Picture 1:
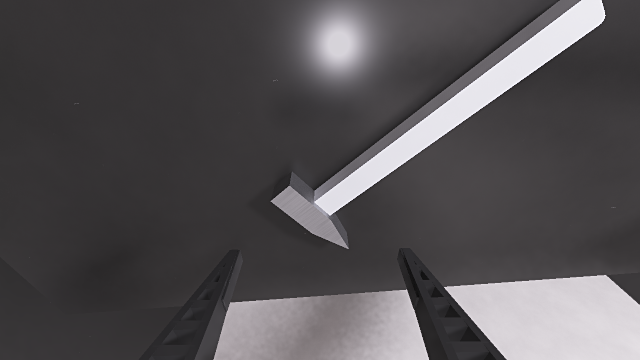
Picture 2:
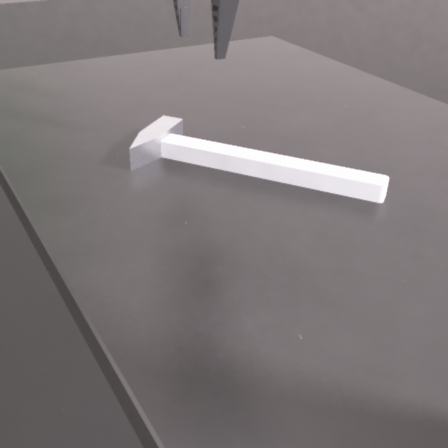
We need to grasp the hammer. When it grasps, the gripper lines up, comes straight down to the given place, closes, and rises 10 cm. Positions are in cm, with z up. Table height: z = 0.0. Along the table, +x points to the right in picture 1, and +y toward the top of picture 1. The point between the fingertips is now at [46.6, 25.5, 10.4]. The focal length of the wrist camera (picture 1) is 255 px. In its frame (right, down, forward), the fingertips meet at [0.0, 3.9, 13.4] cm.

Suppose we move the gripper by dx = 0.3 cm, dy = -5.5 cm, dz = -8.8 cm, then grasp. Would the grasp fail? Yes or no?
No

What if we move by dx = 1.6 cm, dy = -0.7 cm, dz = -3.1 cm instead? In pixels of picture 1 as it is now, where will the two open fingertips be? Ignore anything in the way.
[281, 224] and [408, 222]

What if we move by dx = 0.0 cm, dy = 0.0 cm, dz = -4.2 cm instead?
[257, 205] and [381, 204]

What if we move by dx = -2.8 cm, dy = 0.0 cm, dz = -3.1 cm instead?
[209, 216] and [340, 215]

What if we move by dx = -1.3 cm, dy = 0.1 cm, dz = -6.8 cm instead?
[247, 183] and [357, 181]
